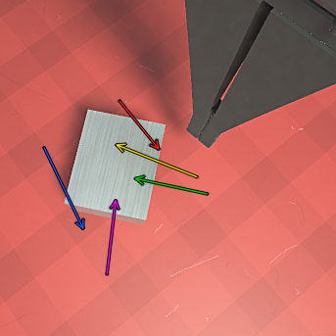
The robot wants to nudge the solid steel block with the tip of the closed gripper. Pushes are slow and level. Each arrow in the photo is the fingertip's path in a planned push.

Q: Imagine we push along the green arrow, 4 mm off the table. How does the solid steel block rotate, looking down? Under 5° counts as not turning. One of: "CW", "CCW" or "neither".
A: neither

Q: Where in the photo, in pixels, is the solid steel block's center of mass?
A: (117, 170)

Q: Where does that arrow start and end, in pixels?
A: From (207, 193) to (135, 178)
